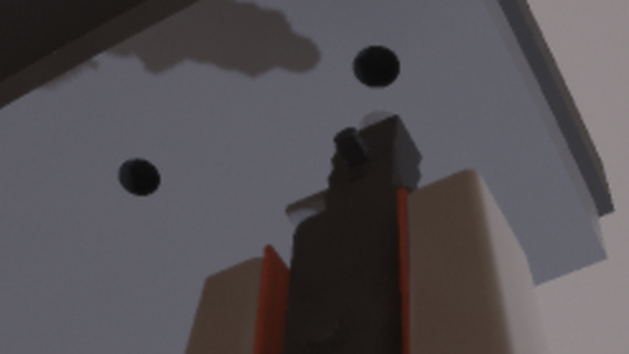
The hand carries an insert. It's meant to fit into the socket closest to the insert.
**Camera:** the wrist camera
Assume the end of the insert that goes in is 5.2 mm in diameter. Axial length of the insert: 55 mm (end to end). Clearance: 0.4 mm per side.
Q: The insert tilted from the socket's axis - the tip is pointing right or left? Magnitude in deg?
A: Right, 1°
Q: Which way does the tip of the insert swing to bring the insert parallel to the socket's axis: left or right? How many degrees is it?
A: Left, 1°
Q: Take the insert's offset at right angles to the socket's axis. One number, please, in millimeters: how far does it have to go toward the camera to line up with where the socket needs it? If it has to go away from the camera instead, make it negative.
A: +1.9 mm
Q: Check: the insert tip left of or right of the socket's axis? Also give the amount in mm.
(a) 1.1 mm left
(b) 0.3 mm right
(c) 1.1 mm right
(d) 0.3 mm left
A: c
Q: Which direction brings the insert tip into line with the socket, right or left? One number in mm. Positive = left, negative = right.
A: 1.1
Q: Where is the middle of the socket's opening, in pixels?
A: (376, 67)
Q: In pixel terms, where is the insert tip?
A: (381, 128)
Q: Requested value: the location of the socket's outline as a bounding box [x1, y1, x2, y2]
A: [352, 45, 400, 88]
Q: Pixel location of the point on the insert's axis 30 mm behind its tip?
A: (362, 282)
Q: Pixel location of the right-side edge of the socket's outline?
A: (400, 69)
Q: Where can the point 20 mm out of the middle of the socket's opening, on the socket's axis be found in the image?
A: (369, 144)
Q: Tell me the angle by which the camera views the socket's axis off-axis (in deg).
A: 25°
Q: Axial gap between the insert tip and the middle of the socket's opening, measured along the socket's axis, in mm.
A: 12.5 mm
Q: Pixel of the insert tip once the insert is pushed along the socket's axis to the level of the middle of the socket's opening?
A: (384, 81)
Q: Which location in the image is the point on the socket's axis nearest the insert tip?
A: (372, 113)
